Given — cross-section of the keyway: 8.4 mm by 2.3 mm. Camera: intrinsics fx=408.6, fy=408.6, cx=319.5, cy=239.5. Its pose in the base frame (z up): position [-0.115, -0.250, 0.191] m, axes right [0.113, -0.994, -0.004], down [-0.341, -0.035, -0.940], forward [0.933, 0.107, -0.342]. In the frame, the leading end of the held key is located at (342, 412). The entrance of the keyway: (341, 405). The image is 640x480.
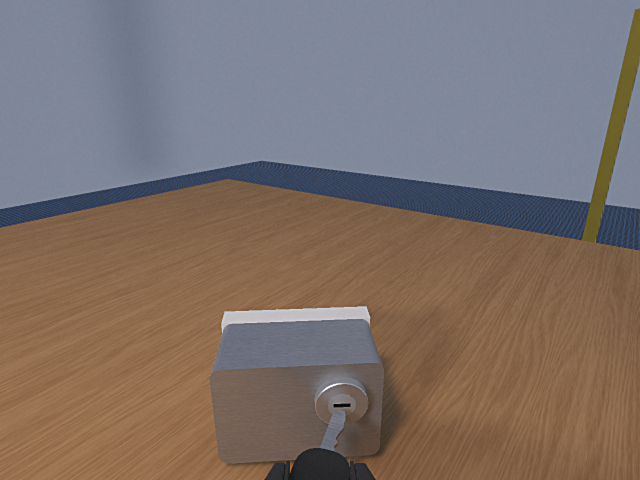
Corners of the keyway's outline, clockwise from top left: (333, 404), (350, 403), (350, 406), (333, 407)
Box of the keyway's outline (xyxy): [333, 403, 350, 407]
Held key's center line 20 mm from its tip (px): (331, 443)
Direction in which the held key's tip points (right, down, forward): [0.30, -0.33, 0.90]
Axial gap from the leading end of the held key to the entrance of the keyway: 2.5 mm
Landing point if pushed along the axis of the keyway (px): (341, 408)

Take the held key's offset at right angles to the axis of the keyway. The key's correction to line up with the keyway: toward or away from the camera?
Toward

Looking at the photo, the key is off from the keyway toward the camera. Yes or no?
No

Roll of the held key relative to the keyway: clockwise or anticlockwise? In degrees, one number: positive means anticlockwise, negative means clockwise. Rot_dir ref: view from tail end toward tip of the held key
0

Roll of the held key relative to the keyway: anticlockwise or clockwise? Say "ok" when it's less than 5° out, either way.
ok

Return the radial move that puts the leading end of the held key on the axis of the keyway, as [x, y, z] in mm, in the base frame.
[0.0, -0.1, 1.9]

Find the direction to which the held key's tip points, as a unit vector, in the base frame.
[0.98, -0.19, 0.00]

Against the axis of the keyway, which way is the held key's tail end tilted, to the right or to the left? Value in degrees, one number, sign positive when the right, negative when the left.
-21

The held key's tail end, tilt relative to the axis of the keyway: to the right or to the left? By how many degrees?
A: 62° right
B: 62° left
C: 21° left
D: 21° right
C
